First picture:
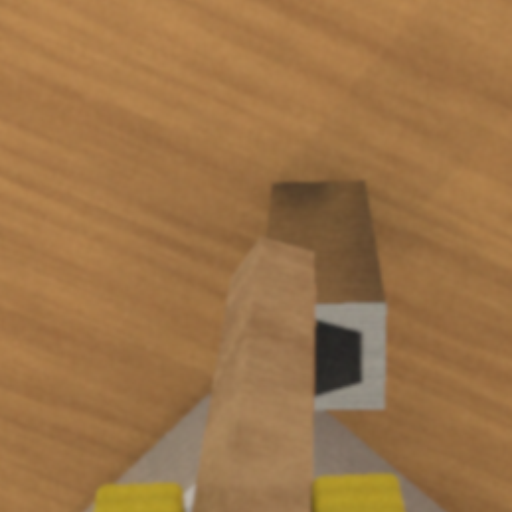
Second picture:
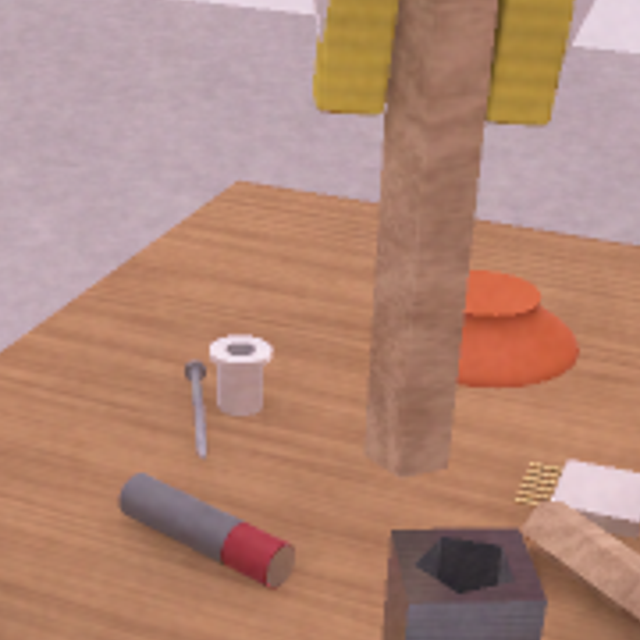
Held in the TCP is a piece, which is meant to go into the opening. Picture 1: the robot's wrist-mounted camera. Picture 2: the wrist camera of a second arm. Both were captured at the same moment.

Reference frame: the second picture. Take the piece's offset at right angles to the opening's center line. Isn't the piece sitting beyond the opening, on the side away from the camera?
Yes

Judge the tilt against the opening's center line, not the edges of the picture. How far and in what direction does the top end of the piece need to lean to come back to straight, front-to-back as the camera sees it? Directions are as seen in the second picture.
4° away from the camera

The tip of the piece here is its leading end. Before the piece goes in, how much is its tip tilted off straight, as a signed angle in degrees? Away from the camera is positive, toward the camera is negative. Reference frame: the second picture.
+4°

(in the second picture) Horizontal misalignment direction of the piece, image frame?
left

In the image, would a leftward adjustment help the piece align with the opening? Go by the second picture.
No

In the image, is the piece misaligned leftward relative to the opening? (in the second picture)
Yes
